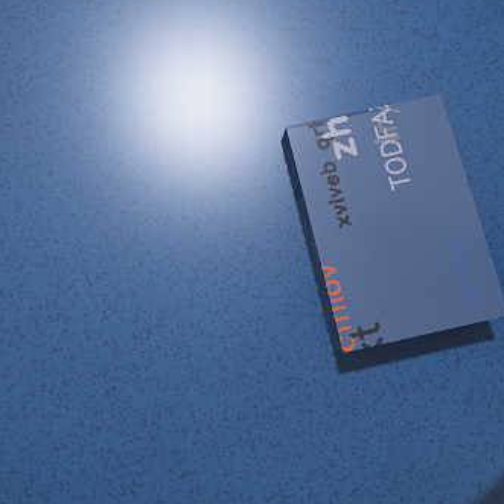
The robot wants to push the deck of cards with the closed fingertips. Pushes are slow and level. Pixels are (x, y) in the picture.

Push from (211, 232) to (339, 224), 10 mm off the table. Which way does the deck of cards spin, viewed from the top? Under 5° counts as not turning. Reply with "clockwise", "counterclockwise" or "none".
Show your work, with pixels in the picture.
In the picture, it goes mostly right.
The center of mass is at (386, 221).
The push's line passes through the center of mass.
Pushing right, through the center of mass, slides it with almost no turn.
Answer: none
